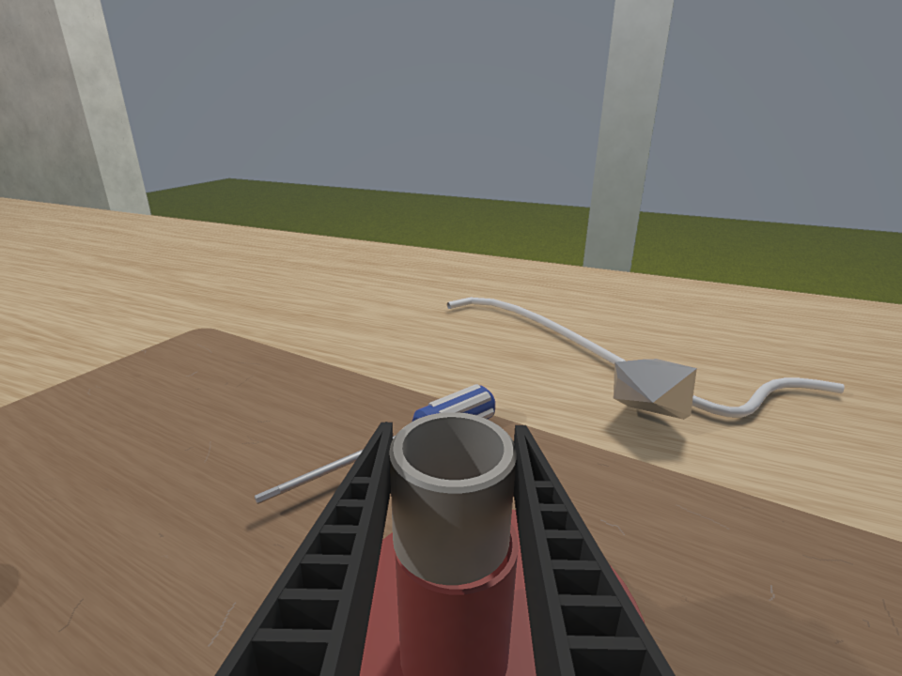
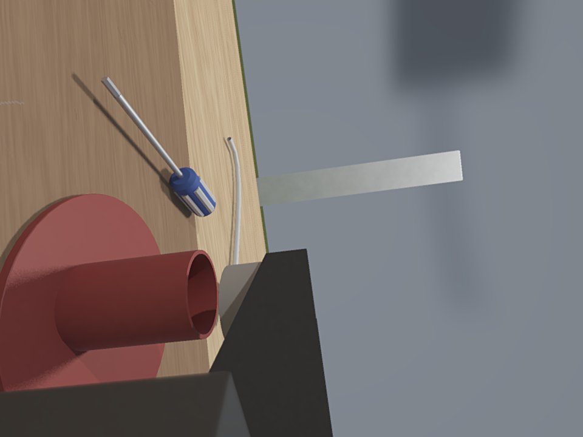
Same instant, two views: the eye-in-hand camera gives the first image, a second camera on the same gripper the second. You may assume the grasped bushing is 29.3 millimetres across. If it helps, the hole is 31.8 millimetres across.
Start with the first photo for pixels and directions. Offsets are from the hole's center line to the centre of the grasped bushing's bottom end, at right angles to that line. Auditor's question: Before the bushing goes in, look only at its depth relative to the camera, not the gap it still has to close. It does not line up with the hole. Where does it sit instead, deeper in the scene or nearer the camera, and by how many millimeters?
Nearer the camera, 11.4 mm

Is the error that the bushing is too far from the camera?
No

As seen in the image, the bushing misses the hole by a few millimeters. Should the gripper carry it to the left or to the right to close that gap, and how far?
To the right, 1.4 mm
